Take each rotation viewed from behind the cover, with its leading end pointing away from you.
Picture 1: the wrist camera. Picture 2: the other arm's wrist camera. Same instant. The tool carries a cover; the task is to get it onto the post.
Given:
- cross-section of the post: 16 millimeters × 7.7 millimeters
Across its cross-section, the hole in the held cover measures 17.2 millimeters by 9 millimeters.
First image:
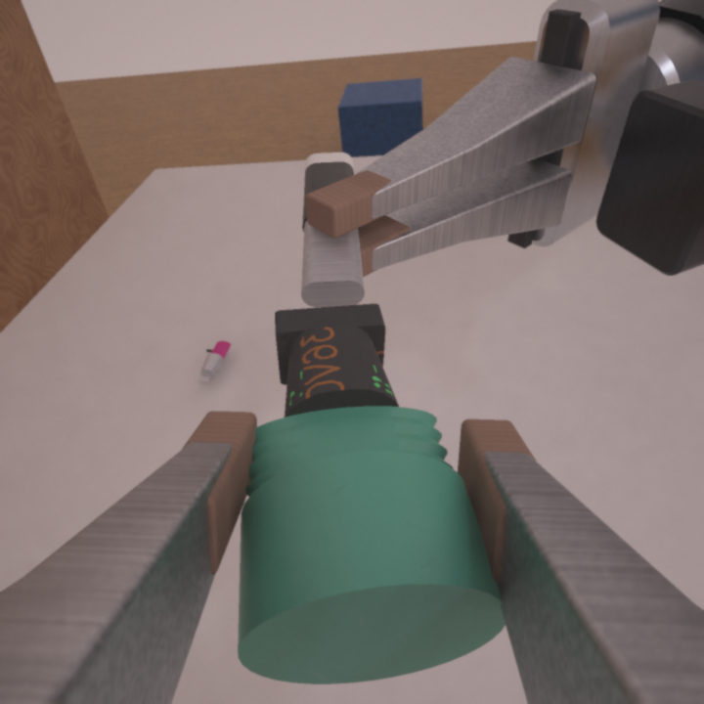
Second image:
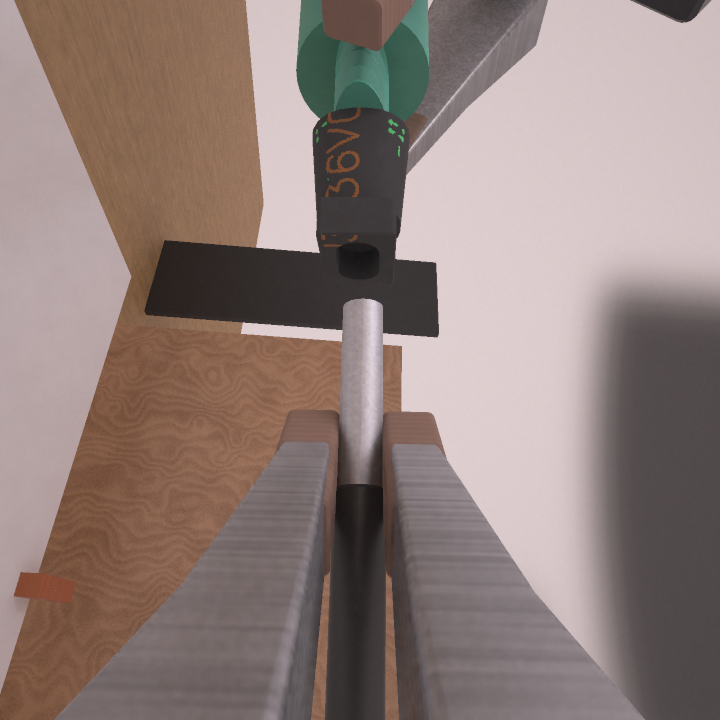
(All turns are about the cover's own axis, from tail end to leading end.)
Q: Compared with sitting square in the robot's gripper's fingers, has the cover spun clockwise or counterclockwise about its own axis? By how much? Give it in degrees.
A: 0°
